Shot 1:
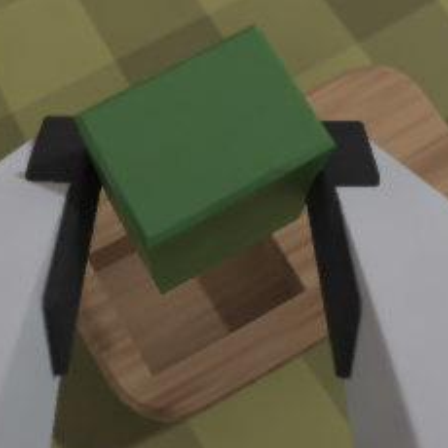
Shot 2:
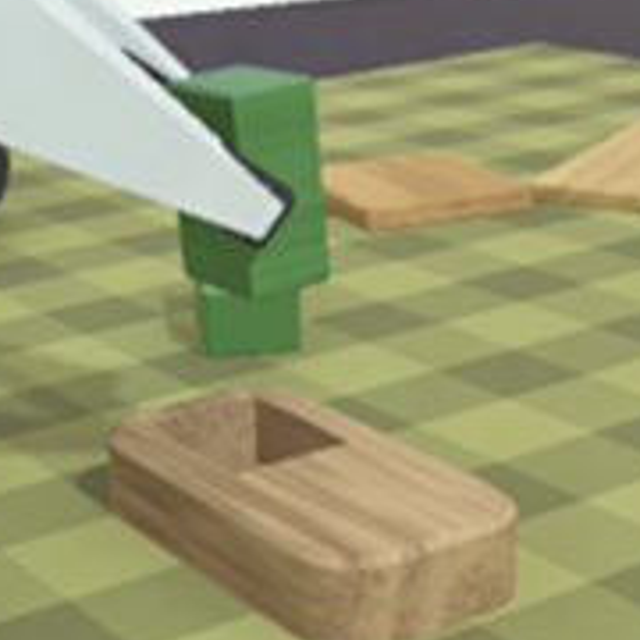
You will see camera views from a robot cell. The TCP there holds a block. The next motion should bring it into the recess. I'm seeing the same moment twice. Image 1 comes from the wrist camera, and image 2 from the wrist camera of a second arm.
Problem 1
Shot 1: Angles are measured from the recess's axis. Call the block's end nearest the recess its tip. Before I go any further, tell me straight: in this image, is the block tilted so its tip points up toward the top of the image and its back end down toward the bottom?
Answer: Yes

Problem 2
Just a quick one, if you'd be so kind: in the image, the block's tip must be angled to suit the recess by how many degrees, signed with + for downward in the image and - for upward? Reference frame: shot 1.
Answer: +4°

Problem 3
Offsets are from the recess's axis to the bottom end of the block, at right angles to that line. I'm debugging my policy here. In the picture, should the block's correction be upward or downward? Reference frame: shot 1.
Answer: Downward

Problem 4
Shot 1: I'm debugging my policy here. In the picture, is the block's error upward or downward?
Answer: Upward

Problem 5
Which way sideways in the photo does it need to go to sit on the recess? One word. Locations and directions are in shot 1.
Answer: left

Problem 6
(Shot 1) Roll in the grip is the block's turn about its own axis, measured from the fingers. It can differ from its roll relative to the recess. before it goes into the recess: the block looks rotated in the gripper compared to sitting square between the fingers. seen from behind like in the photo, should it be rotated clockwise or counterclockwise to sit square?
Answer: clockwise
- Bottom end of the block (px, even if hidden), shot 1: [202, 209]
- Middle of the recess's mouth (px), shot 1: [195, 274]
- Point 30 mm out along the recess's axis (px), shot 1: [194, 201]
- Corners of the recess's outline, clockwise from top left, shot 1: [85, 255], [235, 176], [307, 289], [152, 376]
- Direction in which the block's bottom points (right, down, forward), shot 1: [-0.06, 0.45, 0.89]
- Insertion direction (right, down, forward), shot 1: [-0.06, 0.51, 0.86]
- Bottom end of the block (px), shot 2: [256, 280]
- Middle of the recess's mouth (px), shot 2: [245, 432]
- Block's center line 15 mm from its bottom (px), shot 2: [245, 165]
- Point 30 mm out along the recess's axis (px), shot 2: [238, 211]
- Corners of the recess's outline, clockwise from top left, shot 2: [145, 423], [254, 395], [349, 442], [235, 475]
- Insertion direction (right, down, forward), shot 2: [0.04, 0.93, 0.36]
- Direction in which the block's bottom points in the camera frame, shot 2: [0.11, 0.93, 0.36]
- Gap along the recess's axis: 21 mm
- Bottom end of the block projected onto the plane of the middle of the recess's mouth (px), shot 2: [261, 434]
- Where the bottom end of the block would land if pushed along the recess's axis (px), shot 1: [201, 258]

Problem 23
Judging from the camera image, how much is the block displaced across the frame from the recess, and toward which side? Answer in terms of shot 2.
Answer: 2 mm toward the right

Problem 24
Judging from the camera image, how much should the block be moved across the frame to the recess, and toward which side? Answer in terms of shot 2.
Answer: 2 mm toward the left
